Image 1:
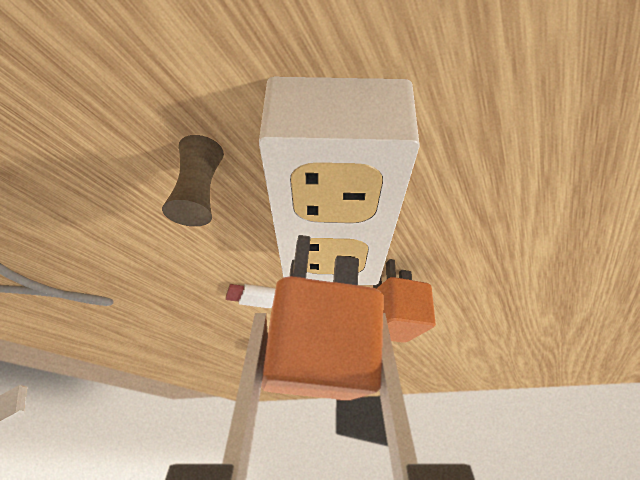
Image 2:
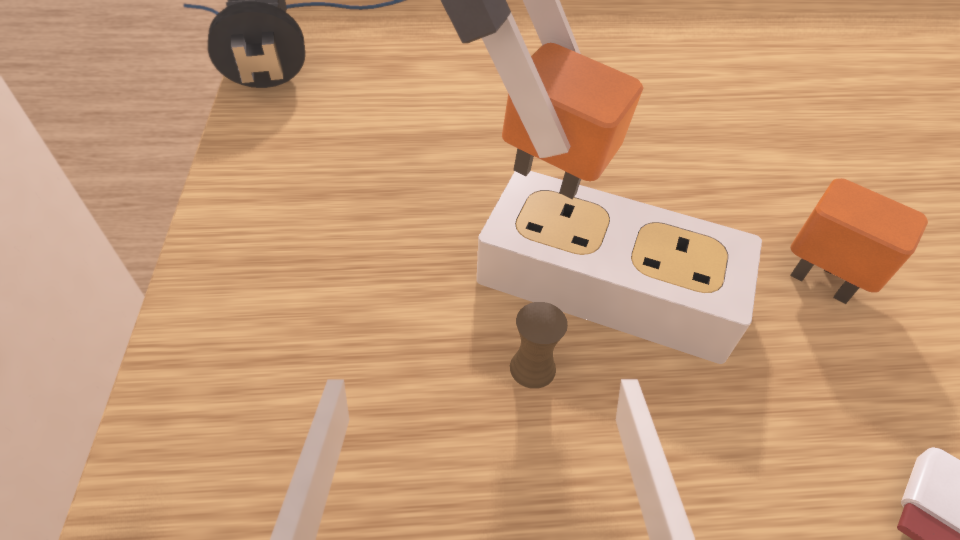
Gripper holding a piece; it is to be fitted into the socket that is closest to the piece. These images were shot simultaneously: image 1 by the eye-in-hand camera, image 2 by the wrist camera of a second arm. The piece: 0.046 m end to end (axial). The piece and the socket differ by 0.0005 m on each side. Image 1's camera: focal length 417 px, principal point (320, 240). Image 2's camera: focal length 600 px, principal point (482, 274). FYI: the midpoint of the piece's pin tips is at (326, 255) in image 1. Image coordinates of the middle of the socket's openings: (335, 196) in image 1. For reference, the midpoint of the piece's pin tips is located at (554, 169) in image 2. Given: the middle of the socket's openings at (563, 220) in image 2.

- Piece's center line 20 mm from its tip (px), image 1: (321, 310)
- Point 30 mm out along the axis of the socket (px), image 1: (334, 261)
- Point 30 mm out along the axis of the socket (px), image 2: (572, 171)
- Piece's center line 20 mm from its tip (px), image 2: (563, 134)
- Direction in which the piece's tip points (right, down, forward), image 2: [-0.09, 0.57, 0.82]
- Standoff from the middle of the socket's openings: 31.2 mm
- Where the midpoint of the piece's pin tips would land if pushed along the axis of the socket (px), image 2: (545, 220)
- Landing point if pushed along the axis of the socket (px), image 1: (328, 184)
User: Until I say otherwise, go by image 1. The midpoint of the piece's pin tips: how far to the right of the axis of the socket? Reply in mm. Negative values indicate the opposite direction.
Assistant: -3.1
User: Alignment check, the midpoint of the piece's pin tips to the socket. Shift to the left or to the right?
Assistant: Right
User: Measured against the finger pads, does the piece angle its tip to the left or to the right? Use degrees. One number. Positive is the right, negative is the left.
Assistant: 5
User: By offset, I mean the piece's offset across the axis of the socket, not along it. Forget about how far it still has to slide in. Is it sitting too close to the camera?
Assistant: Yes
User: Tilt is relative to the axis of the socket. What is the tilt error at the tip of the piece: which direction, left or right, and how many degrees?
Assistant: Right, 4°
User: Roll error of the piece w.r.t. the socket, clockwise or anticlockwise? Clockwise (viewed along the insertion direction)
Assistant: Clockwise
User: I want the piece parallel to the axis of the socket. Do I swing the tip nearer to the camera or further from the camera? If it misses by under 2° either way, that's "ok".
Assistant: Further
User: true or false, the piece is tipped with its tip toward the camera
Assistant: true
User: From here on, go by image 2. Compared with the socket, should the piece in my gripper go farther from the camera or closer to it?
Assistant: It should go farther from the camera.
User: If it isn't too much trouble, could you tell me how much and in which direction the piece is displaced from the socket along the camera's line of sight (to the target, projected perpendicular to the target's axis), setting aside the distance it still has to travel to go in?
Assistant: 1.9 mm toward the camera
